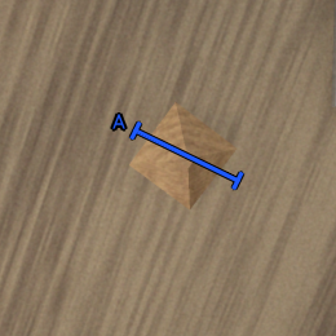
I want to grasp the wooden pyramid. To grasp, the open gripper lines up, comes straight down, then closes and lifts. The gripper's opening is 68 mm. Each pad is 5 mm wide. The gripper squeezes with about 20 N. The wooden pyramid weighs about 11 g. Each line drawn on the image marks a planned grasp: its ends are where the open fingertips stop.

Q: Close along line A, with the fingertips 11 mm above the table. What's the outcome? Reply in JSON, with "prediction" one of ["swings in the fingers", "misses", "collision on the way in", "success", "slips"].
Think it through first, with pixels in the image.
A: Open fingertips: (135, 130) and (237, 180)
Way in: clear.
The fingers overlap it by 10 mm from their tips.
They meet a corner or a slope.
That's too steep for friction to hold.
Answer: {"prediction": "slips"}
